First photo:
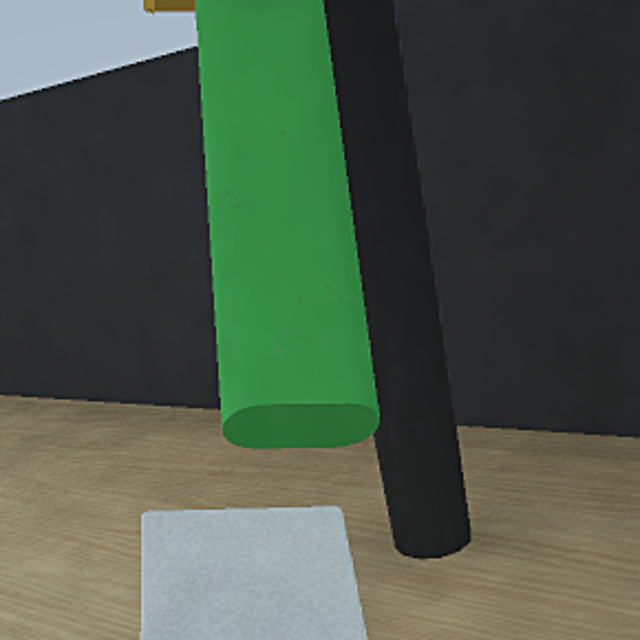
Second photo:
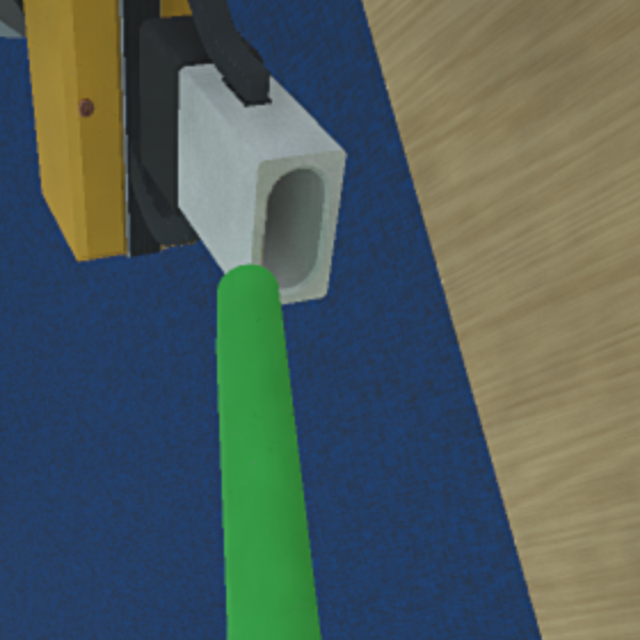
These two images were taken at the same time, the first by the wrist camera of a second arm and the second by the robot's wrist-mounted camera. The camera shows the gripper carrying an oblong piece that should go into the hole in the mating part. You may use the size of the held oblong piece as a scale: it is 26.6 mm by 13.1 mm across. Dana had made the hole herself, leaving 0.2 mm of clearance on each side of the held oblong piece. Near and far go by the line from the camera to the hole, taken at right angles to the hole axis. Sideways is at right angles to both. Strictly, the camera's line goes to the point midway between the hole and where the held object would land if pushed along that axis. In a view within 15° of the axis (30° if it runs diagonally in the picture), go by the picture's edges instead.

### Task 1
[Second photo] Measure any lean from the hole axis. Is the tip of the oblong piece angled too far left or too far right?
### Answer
Too far right
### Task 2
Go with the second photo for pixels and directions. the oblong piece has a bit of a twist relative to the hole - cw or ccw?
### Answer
ccw
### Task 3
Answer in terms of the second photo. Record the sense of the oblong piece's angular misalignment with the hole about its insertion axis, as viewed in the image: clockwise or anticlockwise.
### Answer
anticlockwise
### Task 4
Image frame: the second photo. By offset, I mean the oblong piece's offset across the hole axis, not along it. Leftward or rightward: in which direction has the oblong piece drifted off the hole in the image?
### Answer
Leftward
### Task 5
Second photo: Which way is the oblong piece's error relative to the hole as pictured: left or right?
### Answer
Left
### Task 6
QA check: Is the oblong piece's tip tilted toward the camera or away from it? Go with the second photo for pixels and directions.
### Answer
The tip is tilted 12° away from the camera.
